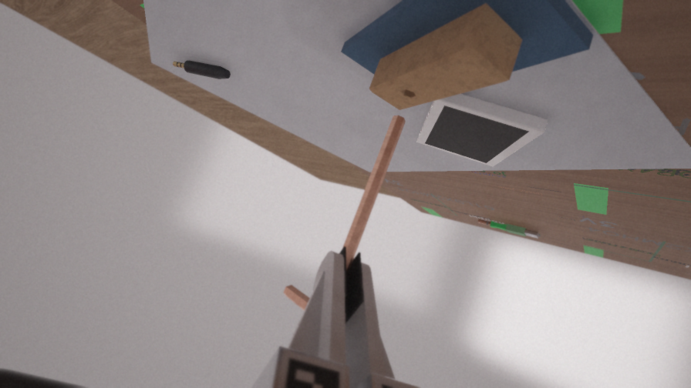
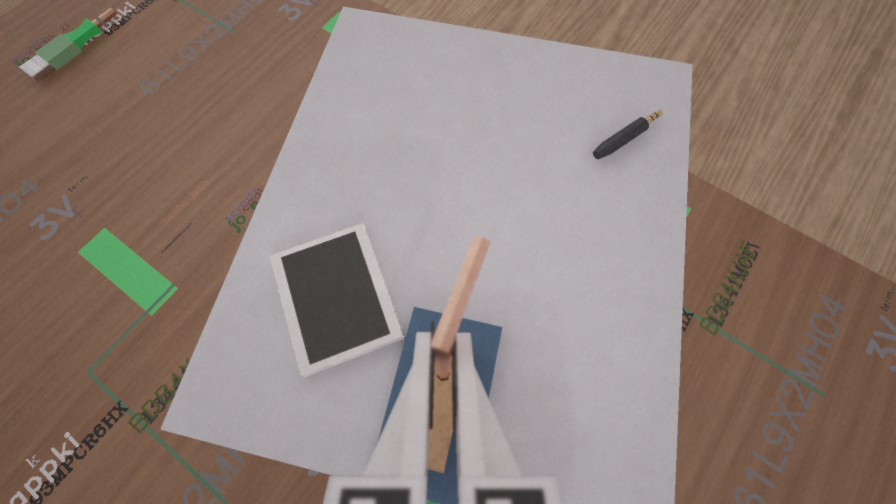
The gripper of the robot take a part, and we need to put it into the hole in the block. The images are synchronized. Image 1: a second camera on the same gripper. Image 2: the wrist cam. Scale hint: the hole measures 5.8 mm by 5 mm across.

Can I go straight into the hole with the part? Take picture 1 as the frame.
No. Twist the part 8° counterclockwise, as seen from its rear end. Then push it straight in.
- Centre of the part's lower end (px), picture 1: (399, 118)
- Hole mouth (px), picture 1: (408, 94)
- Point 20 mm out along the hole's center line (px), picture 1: (391, 142)
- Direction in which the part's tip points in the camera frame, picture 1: [0.36, -0.92, 0.14]
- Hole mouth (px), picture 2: (443, 374)
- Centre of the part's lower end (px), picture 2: (443, 372)
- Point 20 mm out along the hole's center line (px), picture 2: (442, 369)
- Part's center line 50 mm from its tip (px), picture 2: (443, 355)
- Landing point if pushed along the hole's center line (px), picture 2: (443, 374)
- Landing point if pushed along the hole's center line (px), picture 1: (408, 93)

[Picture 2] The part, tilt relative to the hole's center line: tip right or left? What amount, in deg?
Left, 1°
